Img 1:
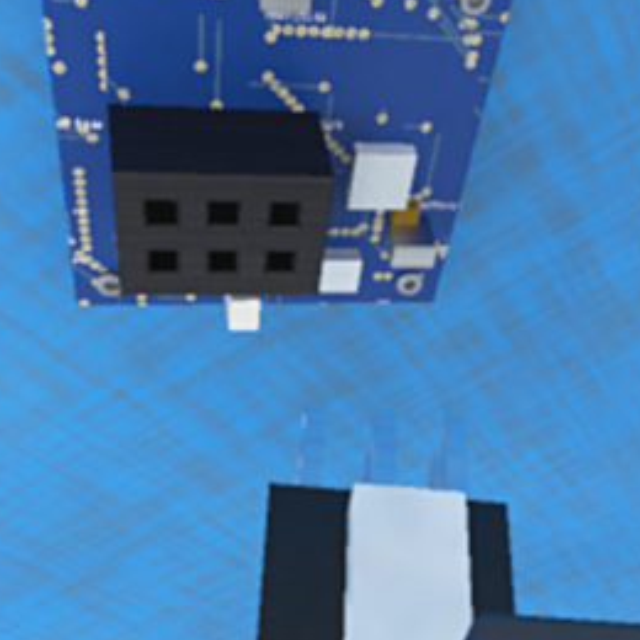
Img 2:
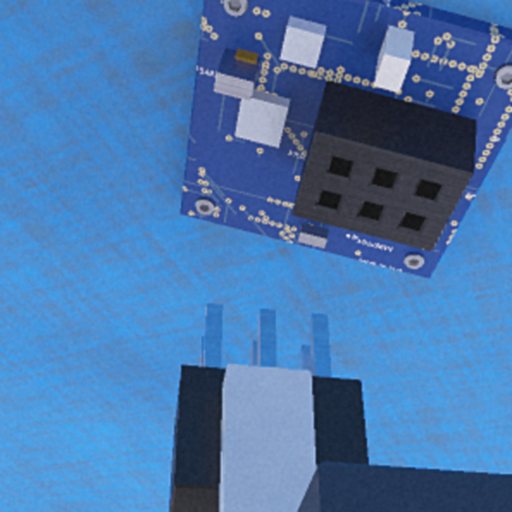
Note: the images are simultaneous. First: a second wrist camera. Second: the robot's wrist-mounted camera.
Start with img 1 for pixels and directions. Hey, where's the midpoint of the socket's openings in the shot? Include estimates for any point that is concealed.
(224, 240)
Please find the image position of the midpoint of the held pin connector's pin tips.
(379, 437)
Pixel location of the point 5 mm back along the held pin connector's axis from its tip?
(379, 471)
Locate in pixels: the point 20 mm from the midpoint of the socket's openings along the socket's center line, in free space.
(239, 348)
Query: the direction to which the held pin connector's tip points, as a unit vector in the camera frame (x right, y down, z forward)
[0.00, -0.84, 0.55]
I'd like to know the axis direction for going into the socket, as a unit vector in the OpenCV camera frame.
[-0.19, -0.82, 0.55]
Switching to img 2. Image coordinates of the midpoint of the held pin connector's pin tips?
(262, 330)
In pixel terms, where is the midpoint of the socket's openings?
(377, 197)
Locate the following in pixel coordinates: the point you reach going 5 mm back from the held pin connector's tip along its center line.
(262, 356)
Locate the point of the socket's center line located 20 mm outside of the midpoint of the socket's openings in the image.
(365, 279)
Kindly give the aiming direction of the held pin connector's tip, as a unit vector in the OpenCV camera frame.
[0.00, -0.84, 0.55]
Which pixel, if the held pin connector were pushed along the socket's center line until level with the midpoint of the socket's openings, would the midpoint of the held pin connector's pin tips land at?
(297, 177)
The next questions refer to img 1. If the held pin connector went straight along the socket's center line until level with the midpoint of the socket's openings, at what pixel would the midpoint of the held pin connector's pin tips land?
(333, 239)
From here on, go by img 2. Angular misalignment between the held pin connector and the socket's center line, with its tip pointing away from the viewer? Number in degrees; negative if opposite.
1
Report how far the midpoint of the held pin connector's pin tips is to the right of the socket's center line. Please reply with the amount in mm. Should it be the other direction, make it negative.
-14.8
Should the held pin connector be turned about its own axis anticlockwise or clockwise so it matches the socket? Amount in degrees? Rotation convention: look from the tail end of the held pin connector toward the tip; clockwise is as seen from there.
1° clockwise
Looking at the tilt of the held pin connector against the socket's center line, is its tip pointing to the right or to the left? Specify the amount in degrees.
11° left
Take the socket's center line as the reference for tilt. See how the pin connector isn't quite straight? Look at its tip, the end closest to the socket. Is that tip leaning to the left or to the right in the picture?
Left
